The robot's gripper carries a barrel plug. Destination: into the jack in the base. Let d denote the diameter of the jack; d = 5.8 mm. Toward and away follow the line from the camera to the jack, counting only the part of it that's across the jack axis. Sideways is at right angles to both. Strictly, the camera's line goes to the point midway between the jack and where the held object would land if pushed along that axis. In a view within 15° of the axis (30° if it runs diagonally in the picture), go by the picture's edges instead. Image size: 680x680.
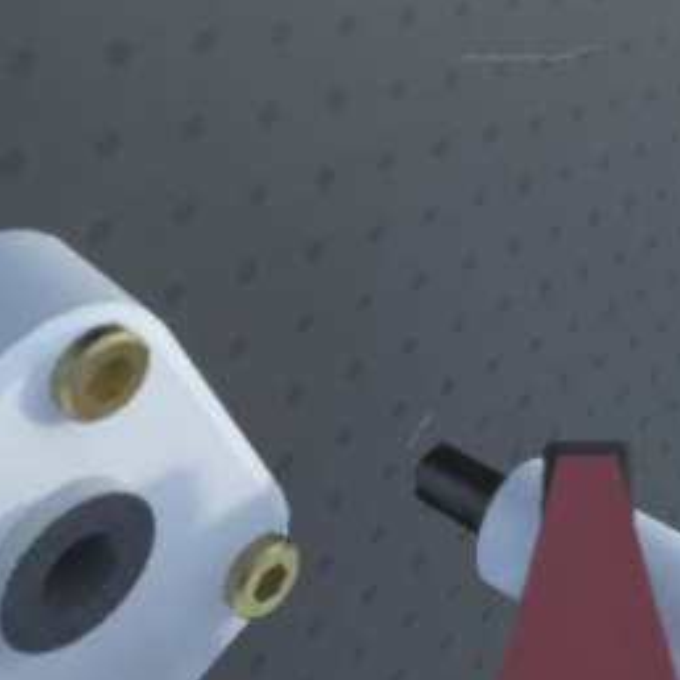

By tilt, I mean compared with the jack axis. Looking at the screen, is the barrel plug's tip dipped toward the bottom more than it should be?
Yes
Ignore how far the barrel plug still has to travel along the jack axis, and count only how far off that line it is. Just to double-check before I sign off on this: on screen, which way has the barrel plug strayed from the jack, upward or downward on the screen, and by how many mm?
Upward, 22.1 mm
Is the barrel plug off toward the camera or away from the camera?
away from the camera
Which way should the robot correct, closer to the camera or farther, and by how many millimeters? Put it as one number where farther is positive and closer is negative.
-28.8 mm
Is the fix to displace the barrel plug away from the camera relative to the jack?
No
